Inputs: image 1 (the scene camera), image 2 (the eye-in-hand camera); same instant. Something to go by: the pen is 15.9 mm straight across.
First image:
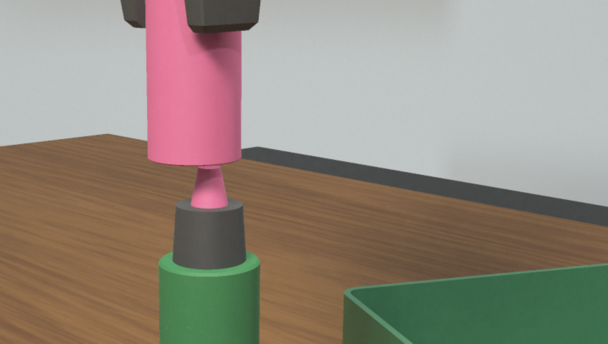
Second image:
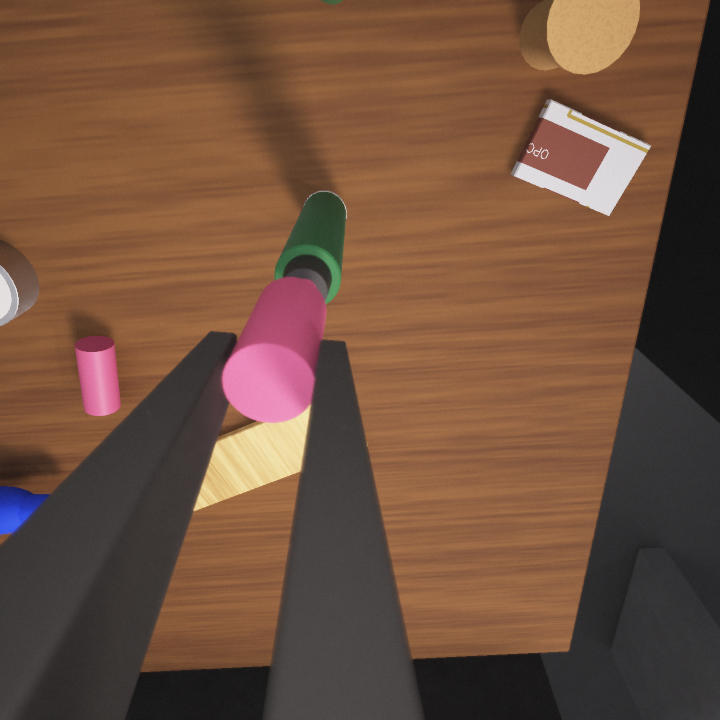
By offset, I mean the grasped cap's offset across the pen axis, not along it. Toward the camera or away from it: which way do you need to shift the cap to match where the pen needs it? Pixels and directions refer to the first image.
Toward
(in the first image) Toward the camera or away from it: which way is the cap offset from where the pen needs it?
Away
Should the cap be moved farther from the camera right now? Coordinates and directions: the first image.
No
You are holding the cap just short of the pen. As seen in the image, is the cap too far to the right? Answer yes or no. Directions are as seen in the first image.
No
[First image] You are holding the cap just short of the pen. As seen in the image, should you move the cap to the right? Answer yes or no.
Yes
